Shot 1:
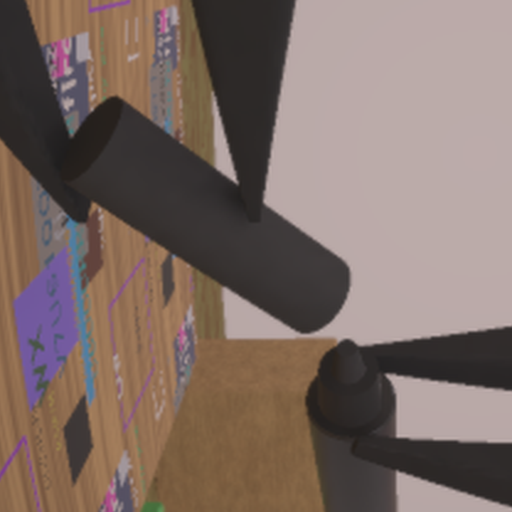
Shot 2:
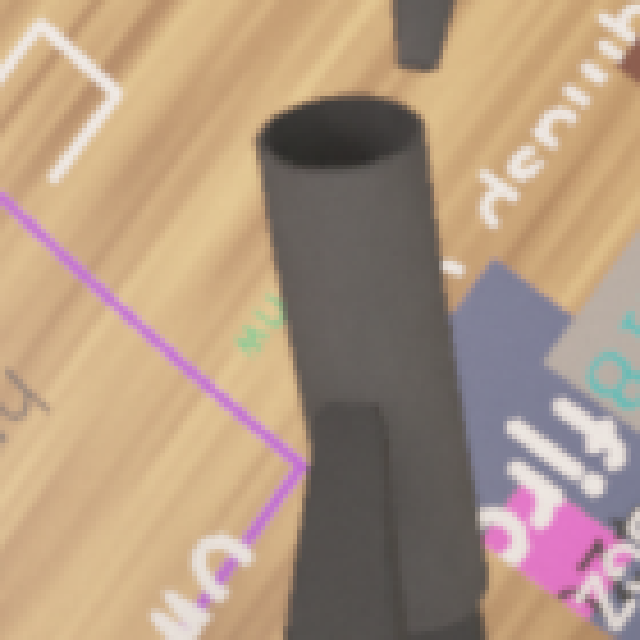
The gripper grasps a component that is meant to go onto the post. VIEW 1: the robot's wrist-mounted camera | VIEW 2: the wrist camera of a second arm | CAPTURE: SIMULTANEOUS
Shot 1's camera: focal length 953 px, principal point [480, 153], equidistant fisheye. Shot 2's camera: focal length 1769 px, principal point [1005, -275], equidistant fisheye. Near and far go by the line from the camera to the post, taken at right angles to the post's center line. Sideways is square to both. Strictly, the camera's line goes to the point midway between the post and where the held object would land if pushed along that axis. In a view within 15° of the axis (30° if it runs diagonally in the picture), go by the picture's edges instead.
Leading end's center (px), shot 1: [319, 295]
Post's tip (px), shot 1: [346, 347]
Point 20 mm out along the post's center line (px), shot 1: [341, 282]
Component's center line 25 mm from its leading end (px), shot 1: [216, 226]
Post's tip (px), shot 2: [418, 66]
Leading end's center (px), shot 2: [340, 131]
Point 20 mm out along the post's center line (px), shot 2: [406, 304]
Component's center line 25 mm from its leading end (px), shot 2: [375, 369]
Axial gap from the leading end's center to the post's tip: 4.8 mm
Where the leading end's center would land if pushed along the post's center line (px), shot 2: [343, 77]
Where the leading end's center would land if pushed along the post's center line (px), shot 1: [321, 310]
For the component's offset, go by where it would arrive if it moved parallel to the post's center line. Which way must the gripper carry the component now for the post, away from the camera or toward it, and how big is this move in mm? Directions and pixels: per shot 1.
Toward the camera, 8.3 mm.
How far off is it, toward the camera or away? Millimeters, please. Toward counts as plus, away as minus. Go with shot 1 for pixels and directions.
-8.3 mm
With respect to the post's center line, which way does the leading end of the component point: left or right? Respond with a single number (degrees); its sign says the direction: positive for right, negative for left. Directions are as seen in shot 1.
39.2
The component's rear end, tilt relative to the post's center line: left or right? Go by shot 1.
Left
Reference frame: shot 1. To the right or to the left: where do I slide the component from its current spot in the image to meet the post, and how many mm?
To the right, 3.9 mm
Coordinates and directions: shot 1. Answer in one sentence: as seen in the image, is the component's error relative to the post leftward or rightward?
Its error is leftward.
